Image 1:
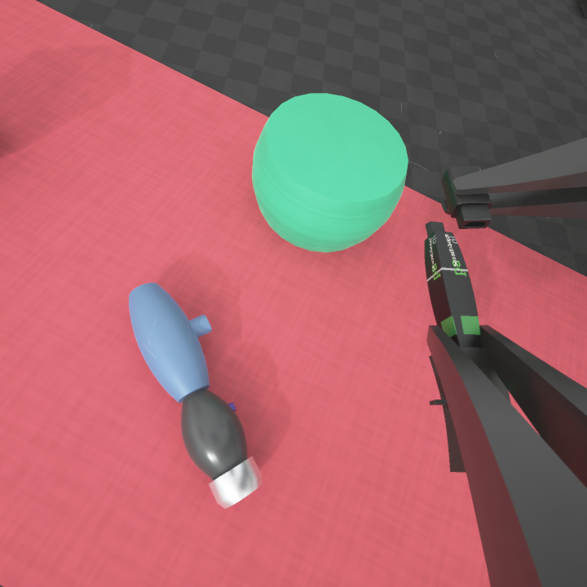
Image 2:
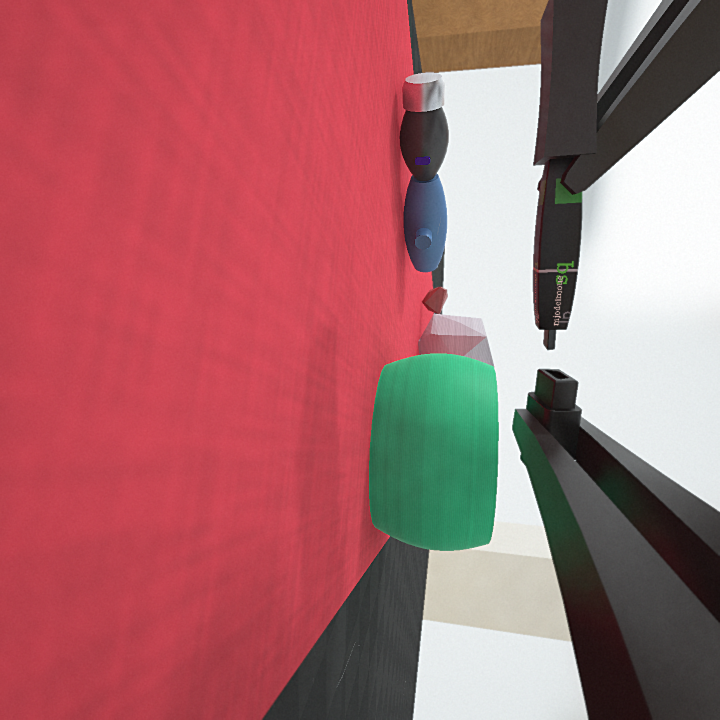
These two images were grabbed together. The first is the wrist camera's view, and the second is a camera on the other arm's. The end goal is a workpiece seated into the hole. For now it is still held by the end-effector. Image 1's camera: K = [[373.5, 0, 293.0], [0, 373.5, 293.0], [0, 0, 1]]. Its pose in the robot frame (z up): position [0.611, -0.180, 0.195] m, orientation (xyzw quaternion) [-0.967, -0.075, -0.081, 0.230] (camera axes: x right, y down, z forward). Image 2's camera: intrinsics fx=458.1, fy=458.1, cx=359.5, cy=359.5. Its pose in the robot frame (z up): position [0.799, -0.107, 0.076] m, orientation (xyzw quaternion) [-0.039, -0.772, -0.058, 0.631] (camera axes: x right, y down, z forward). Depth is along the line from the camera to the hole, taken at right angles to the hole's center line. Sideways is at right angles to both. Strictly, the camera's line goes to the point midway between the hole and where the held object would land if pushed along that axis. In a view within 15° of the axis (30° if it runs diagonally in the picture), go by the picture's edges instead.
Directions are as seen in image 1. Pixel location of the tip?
[435, 223]
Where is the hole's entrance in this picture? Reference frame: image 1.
[475, 224]
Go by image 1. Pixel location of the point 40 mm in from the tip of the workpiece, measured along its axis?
[459, 333]
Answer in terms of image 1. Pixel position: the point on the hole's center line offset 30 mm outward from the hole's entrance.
[497, 298]
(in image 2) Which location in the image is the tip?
[549, 347]
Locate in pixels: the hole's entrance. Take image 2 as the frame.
[557, 374]
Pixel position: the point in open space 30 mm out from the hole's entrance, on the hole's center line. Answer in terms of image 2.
[575, 240]
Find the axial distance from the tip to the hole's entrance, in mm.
2.6 mm
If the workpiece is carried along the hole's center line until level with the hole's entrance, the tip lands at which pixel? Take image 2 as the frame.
[548, 356]
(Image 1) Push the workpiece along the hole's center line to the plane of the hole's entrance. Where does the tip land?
[433, 217]
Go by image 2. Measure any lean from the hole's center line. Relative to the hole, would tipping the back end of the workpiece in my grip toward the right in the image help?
Yes
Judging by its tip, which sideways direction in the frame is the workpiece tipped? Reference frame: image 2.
Right
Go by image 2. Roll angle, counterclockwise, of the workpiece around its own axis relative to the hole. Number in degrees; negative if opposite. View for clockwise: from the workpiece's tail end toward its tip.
-13
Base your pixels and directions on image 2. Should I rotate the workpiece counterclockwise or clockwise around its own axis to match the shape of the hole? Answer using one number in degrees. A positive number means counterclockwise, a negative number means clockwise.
+13
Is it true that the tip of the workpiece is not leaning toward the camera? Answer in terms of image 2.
Yes
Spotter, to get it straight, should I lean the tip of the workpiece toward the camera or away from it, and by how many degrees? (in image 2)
Toward the camera, 2°
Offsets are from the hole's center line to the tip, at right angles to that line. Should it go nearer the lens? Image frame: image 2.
Yes
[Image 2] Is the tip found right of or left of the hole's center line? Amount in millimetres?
left, 2.6 mm
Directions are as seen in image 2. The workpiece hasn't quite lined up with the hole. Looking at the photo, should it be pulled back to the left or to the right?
It should be pulled back to the right.
